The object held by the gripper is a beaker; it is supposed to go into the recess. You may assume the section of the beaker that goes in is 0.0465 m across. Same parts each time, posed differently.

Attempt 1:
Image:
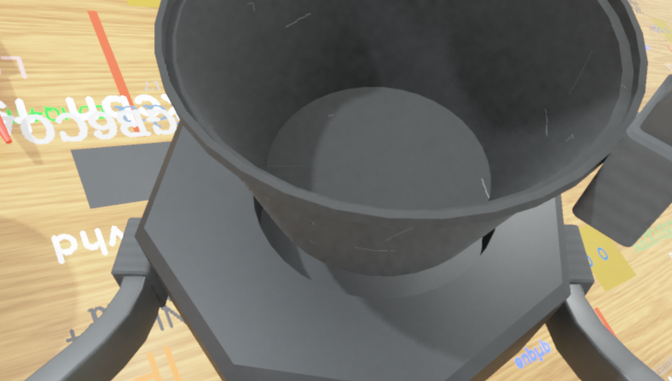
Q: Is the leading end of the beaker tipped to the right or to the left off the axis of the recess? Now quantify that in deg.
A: 0 degrees
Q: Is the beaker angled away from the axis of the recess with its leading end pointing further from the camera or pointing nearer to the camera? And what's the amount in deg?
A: 0 degrees
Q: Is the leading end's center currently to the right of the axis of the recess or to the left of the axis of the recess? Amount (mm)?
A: 0.0 mm
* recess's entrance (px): [376, 184]
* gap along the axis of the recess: 4.7 mm

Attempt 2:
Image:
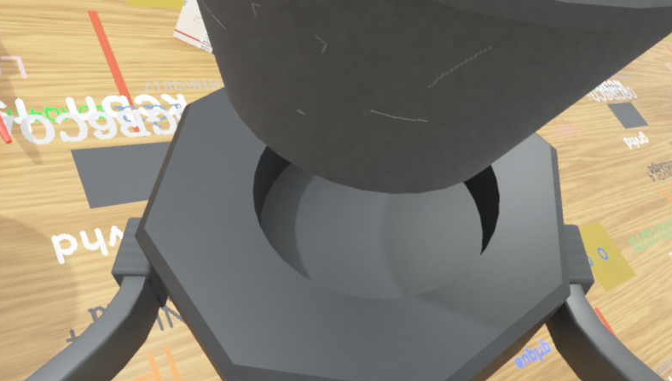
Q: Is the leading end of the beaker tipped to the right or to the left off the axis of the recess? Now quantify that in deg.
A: left, 10 degrees
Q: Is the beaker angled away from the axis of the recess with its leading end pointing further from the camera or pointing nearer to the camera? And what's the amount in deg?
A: nearer, 4 degrees
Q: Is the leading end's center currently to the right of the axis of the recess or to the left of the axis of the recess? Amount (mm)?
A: left, 3.1 mm
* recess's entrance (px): [376, 184]
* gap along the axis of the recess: 32.1 mm

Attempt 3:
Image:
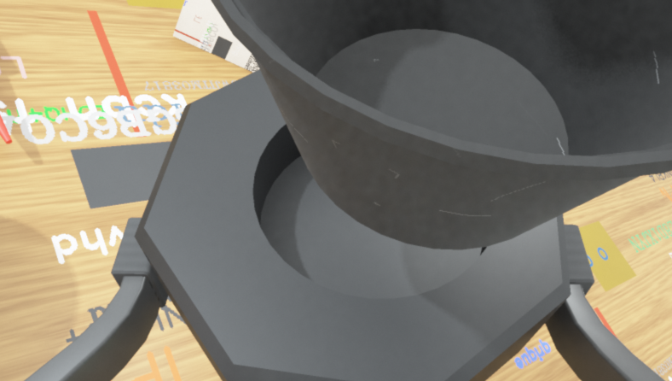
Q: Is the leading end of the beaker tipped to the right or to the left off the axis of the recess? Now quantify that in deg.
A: left, 3 degrees
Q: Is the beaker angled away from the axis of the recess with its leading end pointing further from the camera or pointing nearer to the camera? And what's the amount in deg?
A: further, 2 degrees
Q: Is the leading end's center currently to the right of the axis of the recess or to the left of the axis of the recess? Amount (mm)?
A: right, 8.6 mm
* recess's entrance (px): [376, 184]
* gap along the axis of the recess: 23.1 mm

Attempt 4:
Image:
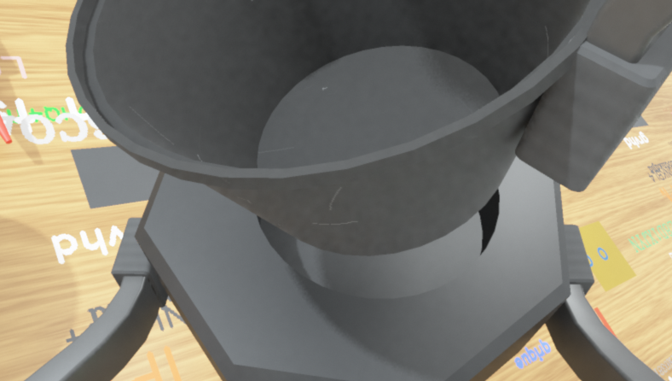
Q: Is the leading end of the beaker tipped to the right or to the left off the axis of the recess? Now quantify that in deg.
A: right, 15 degrees
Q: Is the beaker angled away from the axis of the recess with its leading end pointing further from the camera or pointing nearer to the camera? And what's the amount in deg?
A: further, 2 degrees
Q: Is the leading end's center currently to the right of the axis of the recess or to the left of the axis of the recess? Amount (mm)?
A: left, 0.9 mm
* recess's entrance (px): [376, 184]
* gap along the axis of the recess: 17.9 mm

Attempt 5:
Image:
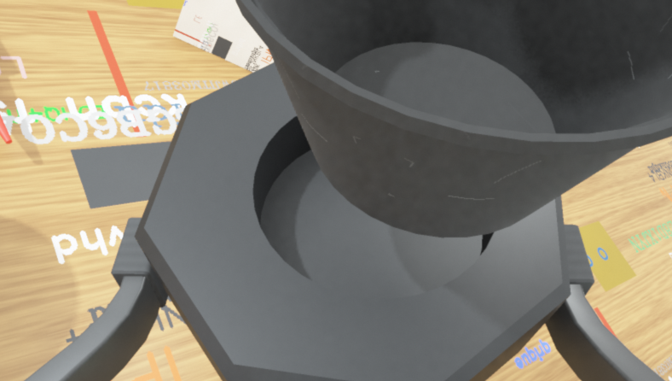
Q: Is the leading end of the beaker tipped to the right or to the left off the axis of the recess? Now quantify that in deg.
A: left, 2 degrees
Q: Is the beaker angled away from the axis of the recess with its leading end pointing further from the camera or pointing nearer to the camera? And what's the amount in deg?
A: nearer, 1 degree
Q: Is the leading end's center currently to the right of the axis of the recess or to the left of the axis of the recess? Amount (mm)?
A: right, 9.1 mm
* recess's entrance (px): [376, 184]
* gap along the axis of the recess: 16.3 mm

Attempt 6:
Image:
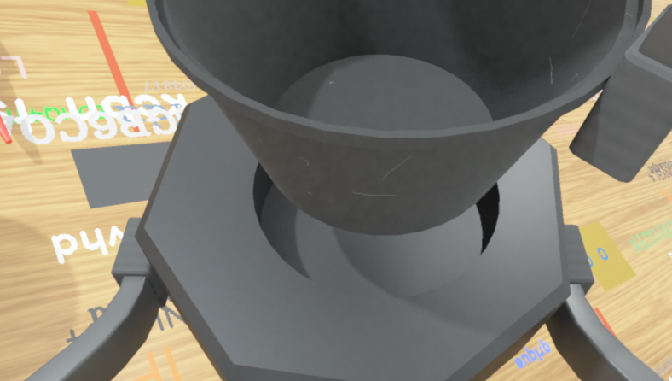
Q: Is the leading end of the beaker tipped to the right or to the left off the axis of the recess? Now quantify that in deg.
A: right, 2 degrees
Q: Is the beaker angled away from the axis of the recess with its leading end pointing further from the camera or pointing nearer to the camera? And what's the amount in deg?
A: nearer, 1 degree
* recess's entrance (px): [376, 184]
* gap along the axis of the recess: 10.6 mm

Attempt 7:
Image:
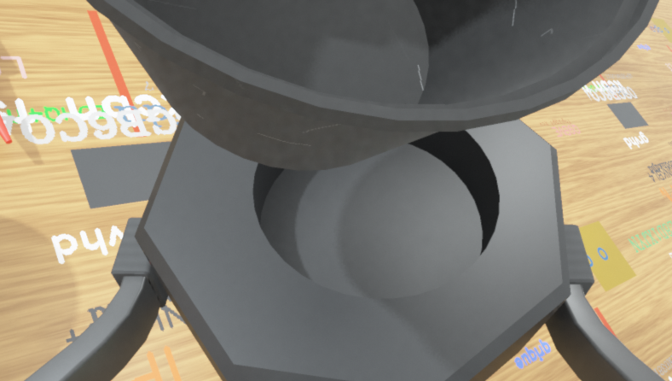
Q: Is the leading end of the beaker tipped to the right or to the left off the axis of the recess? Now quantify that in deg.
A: left, 14 degrees
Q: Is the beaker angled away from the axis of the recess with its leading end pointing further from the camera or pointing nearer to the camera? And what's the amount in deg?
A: further, 13 degrees
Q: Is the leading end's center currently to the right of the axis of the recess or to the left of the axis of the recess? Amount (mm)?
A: left, 15.5 mm
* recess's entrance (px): [376, 184]
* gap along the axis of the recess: 35.5 mm

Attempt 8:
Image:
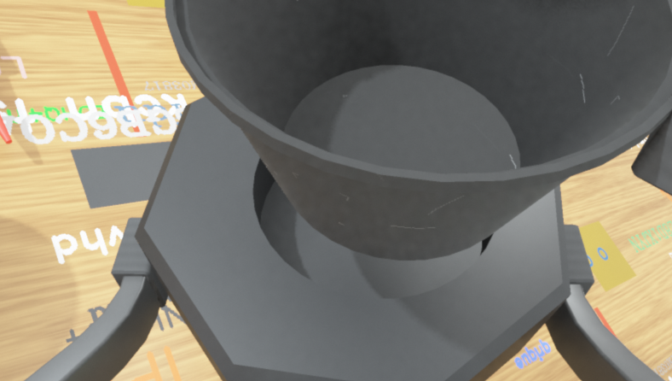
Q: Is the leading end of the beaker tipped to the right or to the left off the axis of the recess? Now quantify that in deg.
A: right, 1 degree
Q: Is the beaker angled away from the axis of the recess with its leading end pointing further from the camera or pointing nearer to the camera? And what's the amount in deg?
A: 0 degrees
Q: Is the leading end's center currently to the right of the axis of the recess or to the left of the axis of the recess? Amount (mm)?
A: right, 3.5 mm
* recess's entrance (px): [376, 184]
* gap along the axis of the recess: 12.1 mm
